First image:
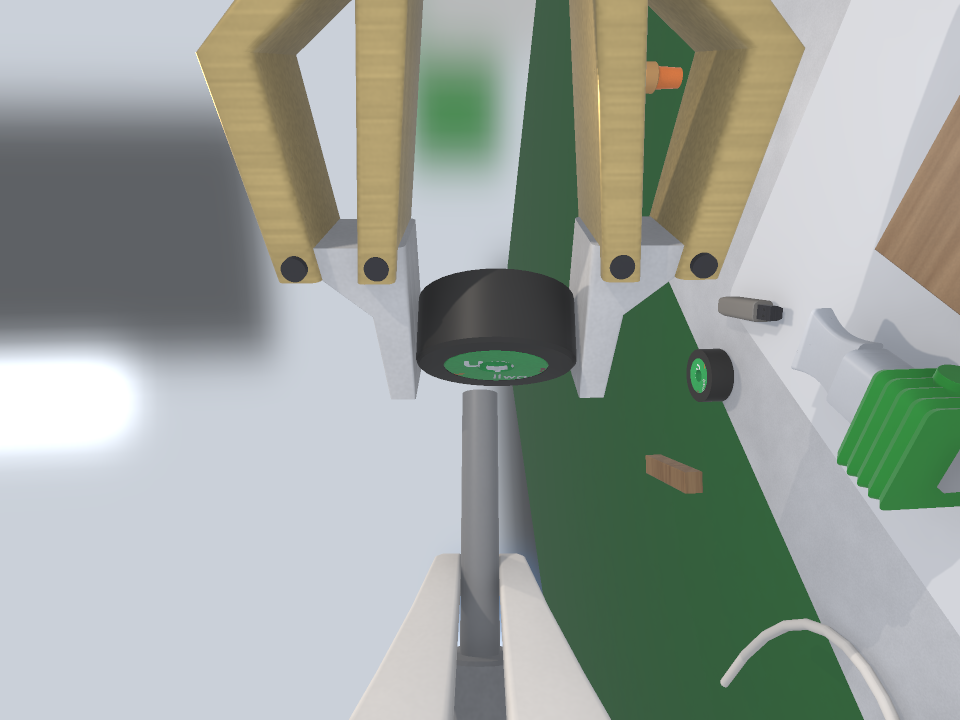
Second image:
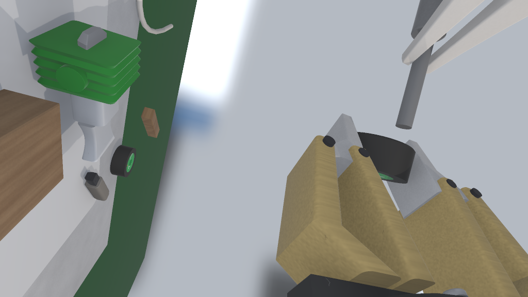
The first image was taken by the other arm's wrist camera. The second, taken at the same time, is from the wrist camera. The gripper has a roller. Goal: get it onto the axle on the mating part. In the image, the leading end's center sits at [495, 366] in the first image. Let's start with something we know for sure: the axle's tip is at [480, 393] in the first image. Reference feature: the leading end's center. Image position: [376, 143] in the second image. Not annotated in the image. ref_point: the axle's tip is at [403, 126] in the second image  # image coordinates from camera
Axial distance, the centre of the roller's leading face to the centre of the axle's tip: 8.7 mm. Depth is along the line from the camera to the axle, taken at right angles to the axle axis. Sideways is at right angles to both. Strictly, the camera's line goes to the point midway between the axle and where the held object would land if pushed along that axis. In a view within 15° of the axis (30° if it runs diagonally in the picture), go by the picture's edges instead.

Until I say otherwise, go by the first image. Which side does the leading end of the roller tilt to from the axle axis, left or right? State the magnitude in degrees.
Left, 1 degree
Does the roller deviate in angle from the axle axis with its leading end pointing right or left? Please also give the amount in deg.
Left, 1 degree
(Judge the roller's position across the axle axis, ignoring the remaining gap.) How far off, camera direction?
10.9 mm too far from the camera.
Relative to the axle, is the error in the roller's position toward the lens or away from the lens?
Away from the lens
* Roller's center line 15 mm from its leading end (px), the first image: [496, 303]
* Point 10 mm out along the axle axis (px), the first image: [480, 345]
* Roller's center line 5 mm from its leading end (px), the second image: [373, 152]
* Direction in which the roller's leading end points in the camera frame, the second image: [0.30, -0.95, 0.08]
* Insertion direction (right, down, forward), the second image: [0.29, -0.95, 0.08]
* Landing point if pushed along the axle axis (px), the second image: [381, 126]
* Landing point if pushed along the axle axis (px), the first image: [496, 405]
